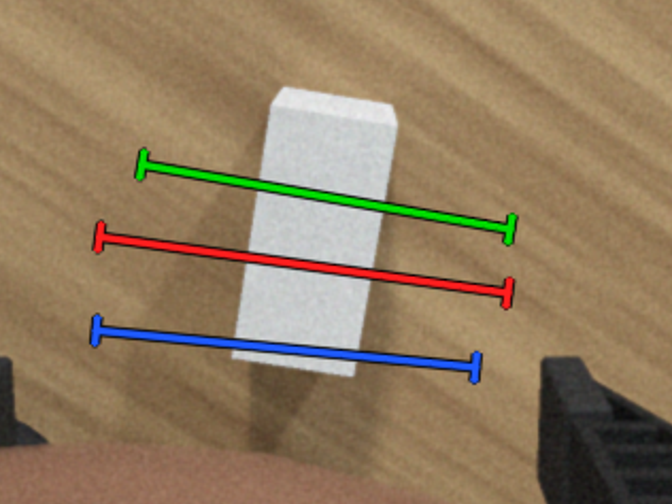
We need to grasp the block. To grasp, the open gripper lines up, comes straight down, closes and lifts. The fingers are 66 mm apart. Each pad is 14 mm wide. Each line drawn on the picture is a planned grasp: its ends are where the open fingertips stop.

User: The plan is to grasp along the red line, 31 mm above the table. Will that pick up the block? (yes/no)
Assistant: no
